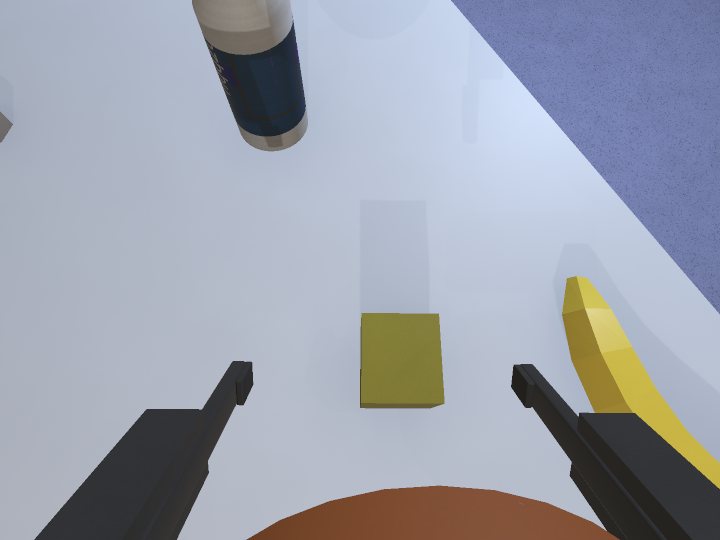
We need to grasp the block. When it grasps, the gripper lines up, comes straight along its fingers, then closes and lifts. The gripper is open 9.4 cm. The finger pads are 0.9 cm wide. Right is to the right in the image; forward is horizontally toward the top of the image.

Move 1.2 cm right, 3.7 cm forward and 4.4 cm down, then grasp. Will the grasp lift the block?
Yes.

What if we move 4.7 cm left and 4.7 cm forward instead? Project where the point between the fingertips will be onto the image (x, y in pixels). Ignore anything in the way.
[264, 254]

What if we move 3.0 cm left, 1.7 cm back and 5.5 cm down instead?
[311, 426]
